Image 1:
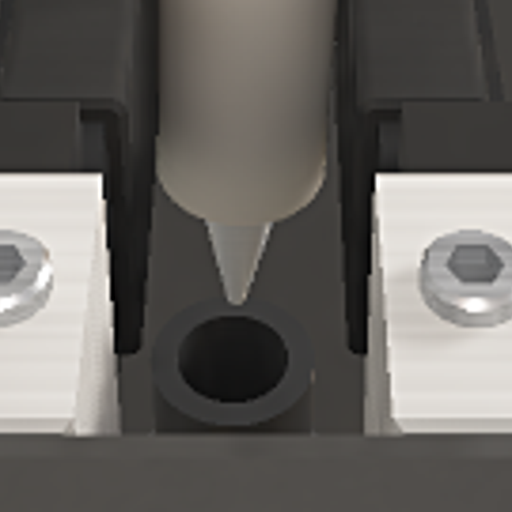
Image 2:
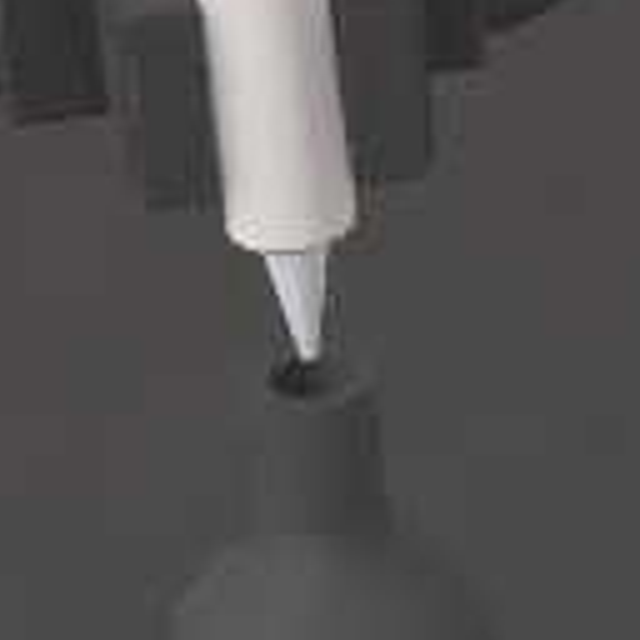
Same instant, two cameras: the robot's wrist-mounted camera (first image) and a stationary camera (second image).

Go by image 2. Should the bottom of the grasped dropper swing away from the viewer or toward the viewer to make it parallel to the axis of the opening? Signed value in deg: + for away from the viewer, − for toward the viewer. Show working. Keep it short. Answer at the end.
If it were straight, the grasped dropper would be seen about 61° from end-on
It's seen about 63° from end-on
Its upper end leans 63 - 61 = 2° away from the viewer, so its bottom points toward the viewer
Answer: 2
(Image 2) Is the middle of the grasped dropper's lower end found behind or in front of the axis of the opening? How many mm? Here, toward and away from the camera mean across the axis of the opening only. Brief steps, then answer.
Image 2: bottom at (309, 357), opening at (311, 376)
Image 1: bottom at (236, 297), opening at (232, 358)
Let g be the gap along the axis, d the offset away from image 2's camera, and s the offset to the right in image 2
s ≈ 0.1 mm
In image 2 it looks 2.1 mm out along the axis: 0.87 g + 0.49 d = 2.1
In image 1 it looks 5.1 mm out along the axis: 0.64 g - 0.76 d + 0.08 s = 5.1
Solving: g = 4.2 mm, d = -3.2 mm
Answer: 3.2 mm in front
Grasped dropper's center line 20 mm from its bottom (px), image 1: (242, 132)
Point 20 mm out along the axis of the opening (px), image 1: (234, 192)
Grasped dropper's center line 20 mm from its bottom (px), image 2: (288, 193)
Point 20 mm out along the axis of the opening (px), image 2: (294, 216)
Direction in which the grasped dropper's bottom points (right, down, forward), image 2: [0.05, 0.90, 0.43]
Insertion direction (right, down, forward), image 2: [0.02, 0.89, 0.45]
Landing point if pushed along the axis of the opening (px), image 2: (313, 390)
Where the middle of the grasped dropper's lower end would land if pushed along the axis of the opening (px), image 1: (236, 330)
